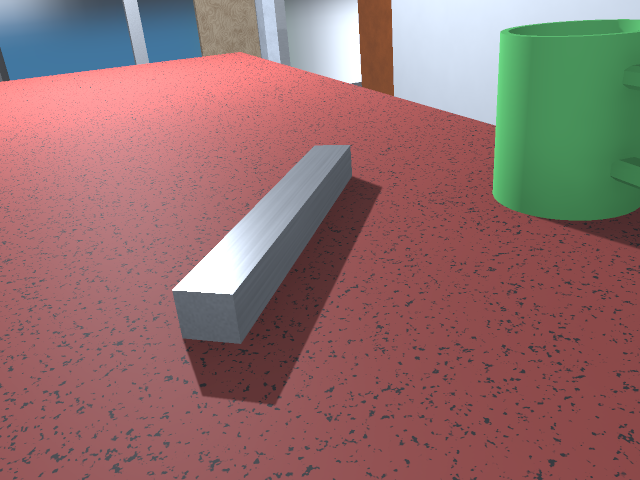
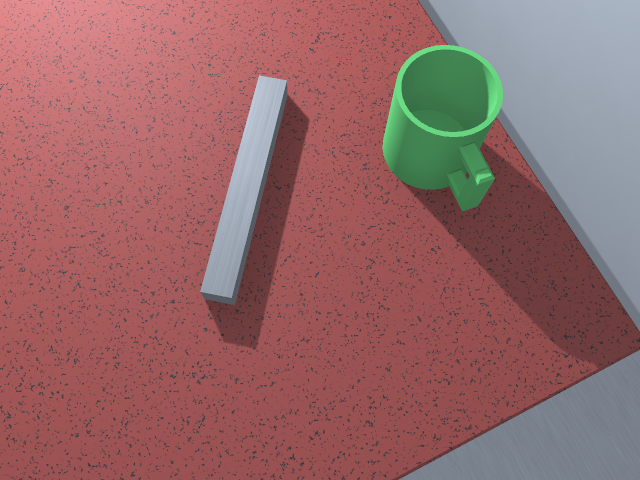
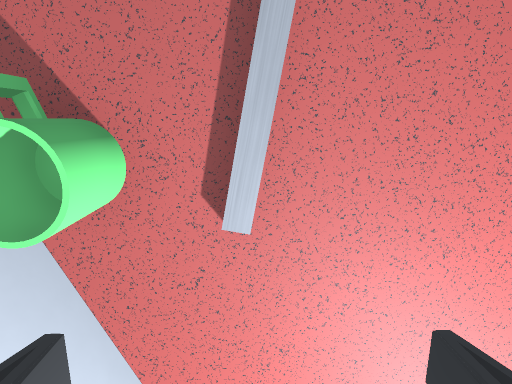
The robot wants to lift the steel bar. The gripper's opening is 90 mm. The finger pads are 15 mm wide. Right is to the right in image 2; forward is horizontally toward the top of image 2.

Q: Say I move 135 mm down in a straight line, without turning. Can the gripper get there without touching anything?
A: Yes.
